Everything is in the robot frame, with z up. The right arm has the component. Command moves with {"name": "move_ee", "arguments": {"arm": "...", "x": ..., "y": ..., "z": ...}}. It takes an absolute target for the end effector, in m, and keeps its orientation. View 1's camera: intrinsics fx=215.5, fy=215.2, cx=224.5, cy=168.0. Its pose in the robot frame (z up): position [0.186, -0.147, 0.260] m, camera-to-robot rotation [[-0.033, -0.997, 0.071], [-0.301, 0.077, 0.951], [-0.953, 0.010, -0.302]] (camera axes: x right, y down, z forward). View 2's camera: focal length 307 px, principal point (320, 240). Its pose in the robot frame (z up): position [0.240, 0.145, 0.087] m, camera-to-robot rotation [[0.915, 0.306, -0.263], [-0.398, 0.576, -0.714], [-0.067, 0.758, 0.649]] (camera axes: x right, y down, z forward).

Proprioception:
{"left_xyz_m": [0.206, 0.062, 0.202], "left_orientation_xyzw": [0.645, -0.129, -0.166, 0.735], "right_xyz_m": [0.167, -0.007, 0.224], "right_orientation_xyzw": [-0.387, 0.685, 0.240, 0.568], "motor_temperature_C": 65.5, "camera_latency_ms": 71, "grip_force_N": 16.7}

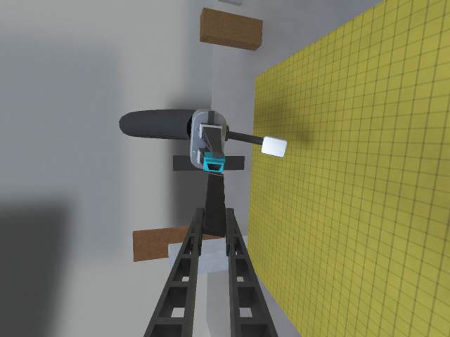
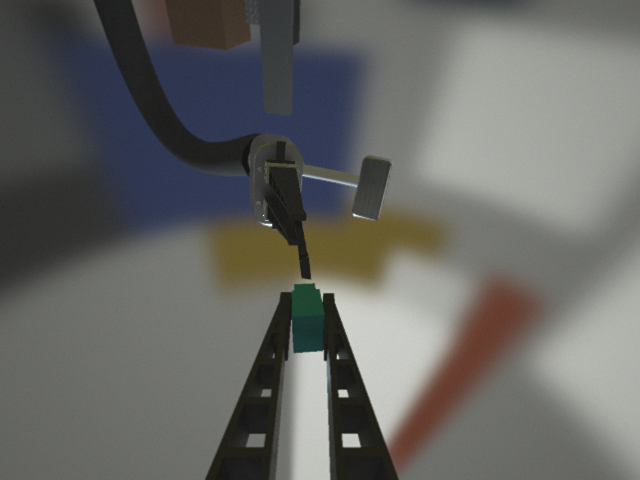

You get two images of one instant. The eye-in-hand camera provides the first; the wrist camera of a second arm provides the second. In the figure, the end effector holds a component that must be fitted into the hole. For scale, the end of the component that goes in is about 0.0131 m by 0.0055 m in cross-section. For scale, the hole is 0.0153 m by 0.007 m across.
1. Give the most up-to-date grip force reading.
16.7 N
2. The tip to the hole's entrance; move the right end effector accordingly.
{"name": "move_ee", "arguments": {"arm": "right", "x": 0.176, "y": 0.014, "z": 0.220}}
